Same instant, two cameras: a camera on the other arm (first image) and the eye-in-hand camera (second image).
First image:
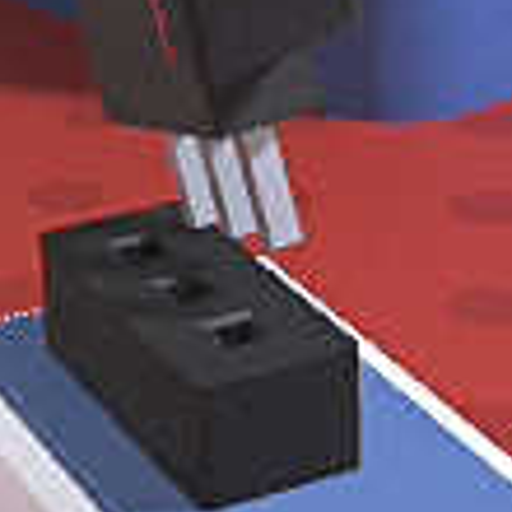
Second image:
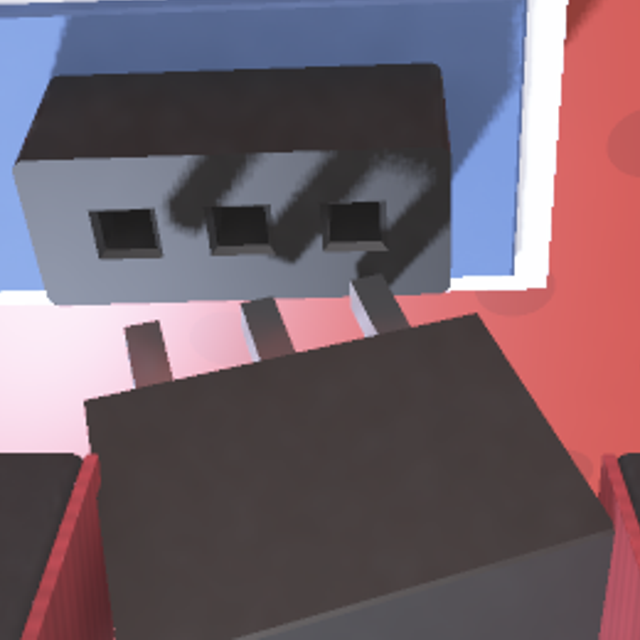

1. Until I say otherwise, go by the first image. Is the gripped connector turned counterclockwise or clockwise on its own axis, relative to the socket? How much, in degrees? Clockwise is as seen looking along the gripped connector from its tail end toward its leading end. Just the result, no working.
Clockwise, 3°

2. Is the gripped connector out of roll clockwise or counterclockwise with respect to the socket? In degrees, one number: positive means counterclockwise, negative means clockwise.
-3

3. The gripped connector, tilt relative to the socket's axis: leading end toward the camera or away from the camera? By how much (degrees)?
Toward, 14°

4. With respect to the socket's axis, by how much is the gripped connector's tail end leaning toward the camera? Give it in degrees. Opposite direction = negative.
-14

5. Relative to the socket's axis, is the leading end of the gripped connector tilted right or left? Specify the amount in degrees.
Right, 14°

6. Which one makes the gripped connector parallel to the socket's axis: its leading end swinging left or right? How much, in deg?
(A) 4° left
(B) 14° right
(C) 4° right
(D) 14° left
D

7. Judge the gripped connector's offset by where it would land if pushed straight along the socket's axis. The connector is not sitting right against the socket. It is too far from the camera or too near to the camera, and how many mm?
Too far from the camera, by 5 mm.

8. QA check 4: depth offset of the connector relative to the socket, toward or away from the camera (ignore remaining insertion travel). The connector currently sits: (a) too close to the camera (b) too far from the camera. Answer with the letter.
b
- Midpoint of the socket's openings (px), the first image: (191, 286)
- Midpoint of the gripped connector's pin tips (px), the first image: (242, 231)
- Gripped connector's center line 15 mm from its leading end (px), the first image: (208, 109)
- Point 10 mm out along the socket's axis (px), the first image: (188, 208)
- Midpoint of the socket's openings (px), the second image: (240, 230)
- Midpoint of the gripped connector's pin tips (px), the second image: (257, 313)
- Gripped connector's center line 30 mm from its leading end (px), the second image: (339, 534)
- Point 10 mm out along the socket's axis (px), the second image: (231, 299)
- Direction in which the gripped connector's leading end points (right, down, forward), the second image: [-0.31, -0.42, 0.85]
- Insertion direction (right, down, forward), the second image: [-0.01, -0.55, 0.83]
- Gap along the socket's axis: 5 mm
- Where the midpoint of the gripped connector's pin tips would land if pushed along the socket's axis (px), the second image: (260, 282)
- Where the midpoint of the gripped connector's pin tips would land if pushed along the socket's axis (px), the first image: (242, 266)
